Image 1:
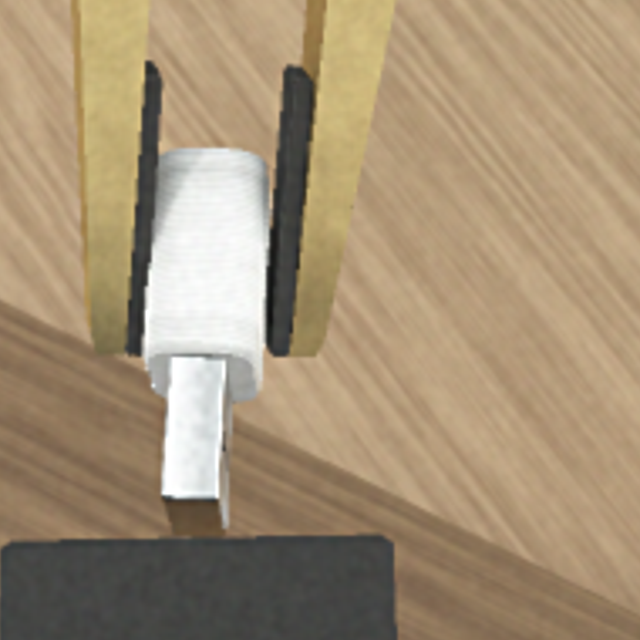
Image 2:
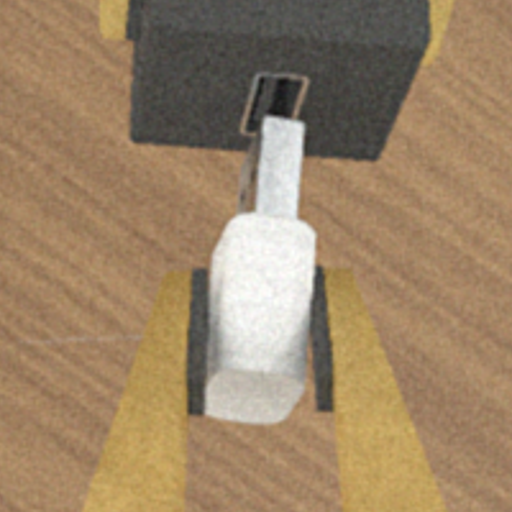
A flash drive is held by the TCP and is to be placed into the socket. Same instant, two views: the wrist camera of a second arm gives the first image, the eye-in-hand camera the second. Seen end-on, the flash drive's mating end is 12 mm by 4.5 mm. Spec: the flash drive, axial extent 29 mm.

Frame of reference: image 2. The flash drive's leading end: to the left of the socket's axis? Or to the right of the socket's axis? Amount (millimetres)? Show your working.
Tip at [272, 143], socket at [273, 106]
Gap along the axis ≈ 4.7 mm
Pushed straight in, it lands at [272, 106]
Its miss has a component of 1.4 px left
Scale that way ≈ 9.09 px/mm
Offset = 1.4 / 9.09 = 0.2 mm
=> left, 0.2 mm
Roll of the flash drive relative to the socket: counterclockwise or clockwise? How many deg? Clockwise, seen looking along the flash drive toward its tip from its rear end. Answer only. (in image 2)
clockwise, 4 deg
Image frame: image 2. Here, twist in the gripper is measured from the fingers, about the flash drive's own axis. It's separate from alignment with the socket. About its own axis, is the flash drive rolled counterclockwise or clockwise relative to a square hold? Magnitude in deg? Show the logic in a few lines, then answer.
Across its tip, its midline runs from [251, 140] to [292, 147]
Square in the fingers, that would run from [251, 142] to [292, 144]
So it's rolled about 13° clockwise
=> clockwise, 13 deg
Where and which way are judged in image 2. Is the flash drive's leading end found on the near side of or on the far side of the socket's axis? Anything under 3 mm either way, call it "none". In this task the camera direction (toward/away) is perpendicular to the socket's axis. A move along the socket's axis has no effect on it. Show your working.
Image 2: tip at [272, 143], socket at [273, 106]
Image 1: tip at [194, 519], socket at [193, 575]
Let g be the gap along the axis, d the offset away from image 2's camera, and s the offset to the right in image 2
s ≈ -0.2 mm
In image 2 it looks 4.1 mm out along the axis: 0.86 g + 0.51 d = 4.1
In image 1 it looks 4.6 mm out along the axis: 0.98 g - 0.2 d + 0.03 s = 4.6
Solving: g = 4.7 mm, d = 0.1 mm
=> none
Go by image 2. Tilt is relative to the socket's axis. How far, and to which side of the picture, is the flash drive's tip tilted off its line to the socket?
4° to the right
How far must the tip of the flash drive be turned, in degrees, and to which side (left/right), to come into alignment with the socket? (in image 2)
4 degrees, left
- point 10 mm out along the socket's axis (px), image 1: [191, 455]
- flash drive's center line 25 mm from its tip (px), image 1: [211, 230]
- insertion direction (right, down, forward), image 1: [0.02, 0.97, -0.25]
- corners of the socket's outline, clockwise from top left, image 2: [259, 74], [305, 78], [286, 135], [242, 132]
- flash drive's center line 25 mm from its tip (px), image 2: [253, 357]
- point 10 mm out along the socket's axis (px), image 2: [273, 186]
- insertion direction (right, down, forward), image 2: [0.00, -0.86, 0.51]
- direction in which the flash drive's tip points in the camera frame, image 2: [0.07, -0.86, 0.50]
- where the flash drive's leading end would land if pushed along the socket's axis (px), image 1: [195, 576]
